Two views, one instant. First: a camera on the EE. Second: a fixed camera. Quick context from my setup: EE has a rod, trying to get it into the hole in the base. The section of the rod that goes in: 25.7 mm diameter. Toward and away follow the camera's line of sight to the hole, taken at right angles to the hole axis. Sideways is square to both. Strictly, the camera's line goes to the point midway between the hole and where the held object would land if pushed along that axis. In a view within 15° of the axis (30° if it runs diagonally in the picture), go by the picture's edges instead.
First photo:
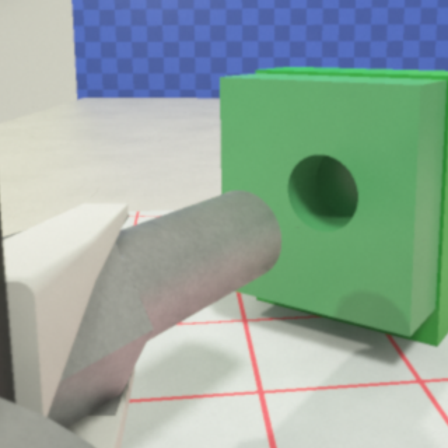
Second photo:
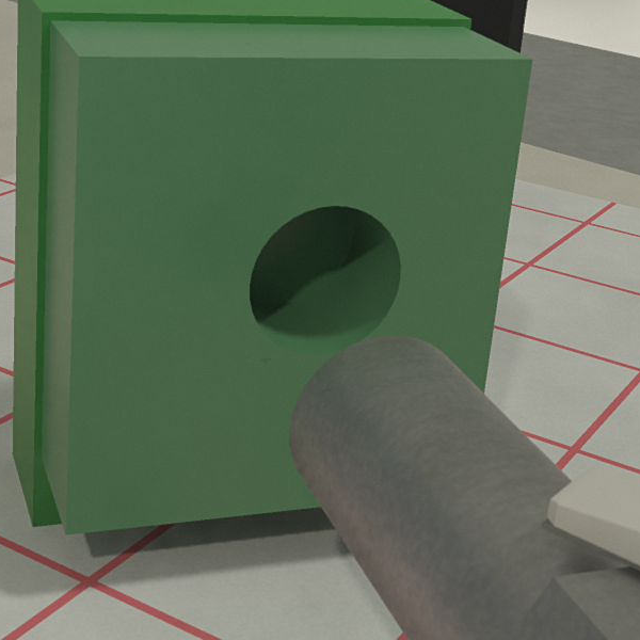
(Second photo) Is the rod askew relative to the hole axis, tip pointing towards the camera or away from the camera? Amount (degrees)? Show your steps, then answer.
If it were straight, the rod would be seen about 36° from end-on
It's seen about 36° from end-on
Its back end leans 36 - 36 = 0°
Answer: 0°
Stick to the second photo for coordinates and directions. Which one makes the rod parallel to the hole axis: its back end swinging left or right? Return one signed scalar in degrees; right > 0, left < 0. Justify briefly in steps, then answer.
Tip at (372, 414)
30 mm back along its center line: (469, 533)
If it were straight, that would be at (468, 533)
The difference has a component of 0.4 px right
At about 8.51 px/mm, that's 0.4 / 8.51 = 0.0 mm
Its back end leans asin(0.0 / 30) = 0° that way
Answer: 0
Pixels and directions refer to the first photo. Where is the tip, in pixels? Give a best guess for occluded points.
(247, 232)
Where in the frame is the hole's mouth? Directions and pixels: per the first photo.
(321, 193)
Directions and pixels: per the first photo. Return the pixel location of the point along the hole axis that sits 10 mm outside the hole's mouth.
(307, 199)
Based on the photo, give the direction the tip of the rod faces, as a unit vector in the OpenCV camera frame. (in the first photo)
[0.54, -0.15, 0.82]
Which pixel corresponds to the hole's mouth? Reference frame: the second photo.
(326, 282)
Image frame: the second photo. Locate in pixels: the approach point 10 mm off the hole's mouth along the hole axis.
(348, 306)
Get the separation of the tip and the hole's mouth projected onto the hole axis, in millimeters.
35.4 mm
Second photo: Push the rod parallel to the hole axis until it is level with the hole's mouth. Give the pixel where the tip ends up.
(289, 312)
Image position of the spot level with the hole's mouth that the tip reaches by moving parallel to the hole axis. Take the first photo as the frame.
(306, 205)
